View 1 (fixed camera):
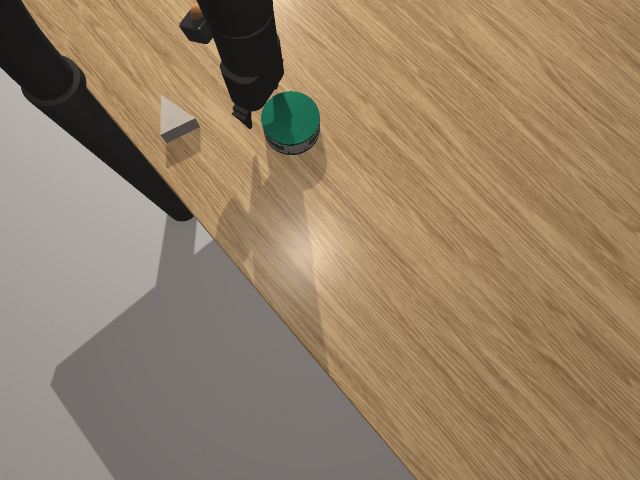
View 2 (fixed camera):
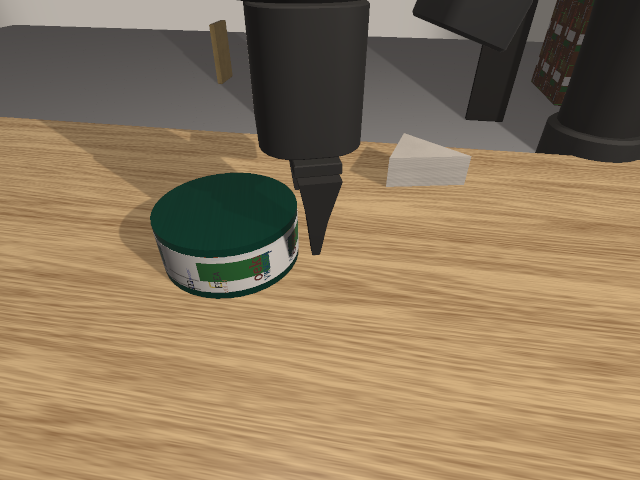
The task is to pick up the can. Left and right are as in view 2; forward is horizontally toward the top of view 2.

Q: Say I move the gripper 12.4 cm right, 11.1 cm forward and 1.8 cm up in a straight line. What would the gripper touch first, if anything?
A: Nothing
